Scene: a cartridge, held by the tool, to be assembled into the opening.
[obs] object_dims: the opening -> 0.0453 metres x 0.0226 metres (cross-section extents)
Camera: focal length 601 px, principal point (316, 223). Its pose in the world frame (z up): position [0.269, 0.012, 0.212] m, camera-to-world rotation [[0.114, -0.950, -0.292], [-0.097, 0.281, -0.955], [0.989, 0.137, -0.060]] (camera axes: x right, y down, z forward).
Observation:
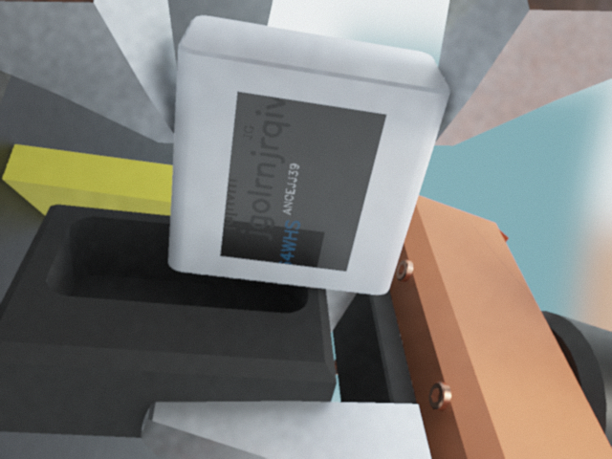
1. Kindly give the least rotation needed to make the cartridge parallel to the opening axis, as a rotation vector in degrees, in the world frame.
[0, 0, 2]
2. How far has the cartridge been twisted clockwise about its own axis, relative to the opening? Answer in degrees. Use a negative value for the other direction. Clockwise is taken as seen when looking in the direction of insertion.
3
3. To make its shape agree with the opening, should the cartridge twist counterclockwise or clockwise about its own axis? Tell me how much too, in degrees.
3° counterclockwise
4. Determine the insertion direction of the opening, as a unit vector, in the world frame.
[-0.95, -0.31, -0.10]
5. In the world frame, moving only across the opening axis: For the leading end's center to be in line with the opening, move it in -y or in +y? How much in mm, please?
7.7 mm +y
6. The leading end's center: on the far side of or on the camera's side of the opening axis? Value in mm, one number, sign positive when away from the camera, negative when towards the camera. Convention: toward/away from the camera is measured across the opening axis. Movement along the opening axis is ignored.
4.9
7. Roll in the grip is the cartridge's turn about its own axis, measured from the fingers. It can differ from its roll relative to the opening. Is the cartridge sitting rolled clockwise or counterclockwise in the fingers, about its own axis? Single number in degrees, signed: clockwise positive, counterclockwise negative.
0
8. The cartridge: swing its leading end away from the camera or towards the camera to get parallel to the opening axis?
away
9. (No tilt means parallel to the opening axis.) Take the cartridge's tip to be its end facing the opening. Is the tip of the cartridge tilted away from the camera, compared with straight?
No
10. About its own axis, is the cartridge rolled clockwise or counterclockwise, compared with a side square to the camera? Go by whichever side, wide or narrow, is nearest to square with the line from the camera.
counterclockwise
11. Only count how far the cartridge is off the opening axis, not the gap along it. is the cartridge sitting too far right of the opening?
yes
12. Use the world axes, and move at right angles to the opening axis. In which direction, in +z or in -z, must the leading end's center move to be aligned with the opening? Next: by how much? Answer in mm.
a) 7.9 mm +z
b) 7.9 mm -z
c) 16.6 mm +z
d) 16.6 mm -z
d
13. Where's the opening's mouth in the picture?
(186, 262)
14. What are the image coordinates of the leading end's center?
(281, 254)
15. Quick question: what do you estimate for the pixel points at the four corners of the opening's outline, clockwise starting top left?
(74, 214), (303, 237), (309, 315), (39, 293)
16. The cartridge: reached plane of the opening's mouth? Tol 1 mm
yes
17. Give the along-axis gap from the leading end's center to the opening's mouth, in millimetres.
0.5
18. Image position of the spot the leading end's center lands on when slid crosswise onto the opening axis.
(186, 260)
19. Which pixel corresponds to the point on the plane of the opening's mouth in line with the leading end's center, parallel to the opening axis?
(281, 256)
